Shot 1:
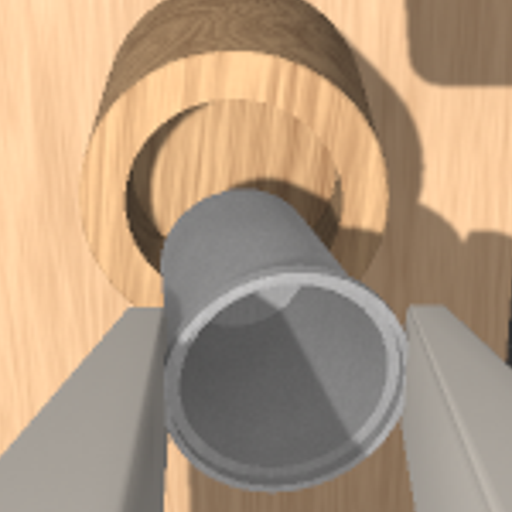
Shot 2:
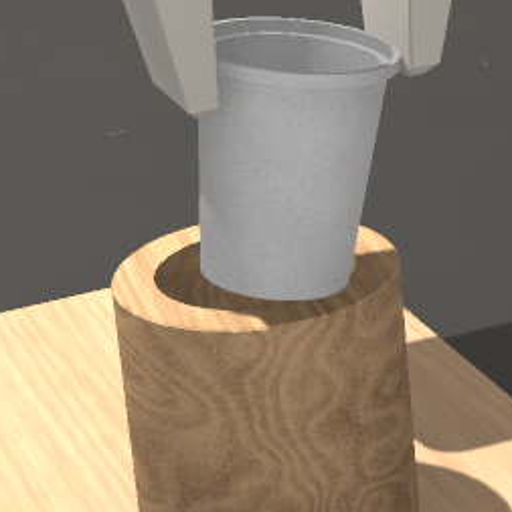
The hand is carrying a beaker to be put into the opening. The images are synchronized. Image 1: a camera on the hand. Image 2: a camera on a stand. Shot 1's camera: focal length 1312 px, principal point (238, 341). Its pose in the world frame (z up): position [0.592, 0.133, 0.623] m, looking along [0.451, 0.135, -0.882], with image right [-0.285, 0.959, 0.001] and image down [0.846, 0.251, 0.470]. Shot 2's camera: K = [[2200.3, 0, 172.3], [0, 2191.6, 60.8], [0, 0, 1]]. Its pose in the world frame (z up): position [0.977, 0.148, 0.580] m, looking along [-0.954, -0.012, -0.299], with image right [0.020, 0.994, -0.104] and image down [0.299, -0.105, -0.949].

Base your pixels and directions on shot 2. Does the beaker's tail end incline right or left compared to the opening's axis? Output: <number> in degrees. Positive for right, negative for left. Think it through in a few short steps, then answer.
Tip at (274, 272)
30 mm back along its center line: (290, 83)
If it were straight, that would be at (256, 86)
The difference has a component of 34.8 px right
At about 6.78 px/mm, that's 34.8 / 6.78 = 5.1 mm
Its tail end leans asin(5.1 / 30) = 10° that way, so its tip points left
=> +10

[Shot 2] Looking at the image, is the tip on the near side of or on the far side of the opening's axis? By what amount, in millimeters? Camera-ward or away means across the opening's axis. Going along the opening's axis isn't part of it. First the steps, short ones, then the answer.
Shot 2: tip at (274, 272), opening at (254, 268)
Shot 1: tip at (237, 260), opening at (233, 204)
Let g be the gap along the axis, d the offset away from shot 2's camera, and s the offset to the right in shot 2
s ≈ 2.9 mm
In shot 2 it looks -1.0 mm out along the axis: 0.92 g + 0.39 d = -1.0
In shot 1 it looks 8.2 mm out along the axis: 0.38 g - 0.88 d + 0.28 s = 8.2
Solving: g = 2.1 mm, d = -7.5 mm
=> near side, 7.5 mm

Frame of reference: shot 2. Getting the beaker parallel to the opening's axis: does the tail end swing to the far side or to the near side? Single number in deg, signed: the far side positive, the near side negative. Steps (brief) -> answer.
If it were straight, the beaker would be seen about 67° from end-on
It's seen about 69° from end-on
Its tail end leans 69 - 67 = 2° to the far side, so its tip points to the near side
=> -2
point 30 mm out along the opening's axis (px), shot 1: (233, 295)
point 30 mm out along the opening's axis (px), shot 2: (236, 85)
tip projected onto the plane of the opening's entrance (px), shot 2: (275, 285)
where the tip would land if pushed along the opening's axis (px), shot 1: (237, 254)
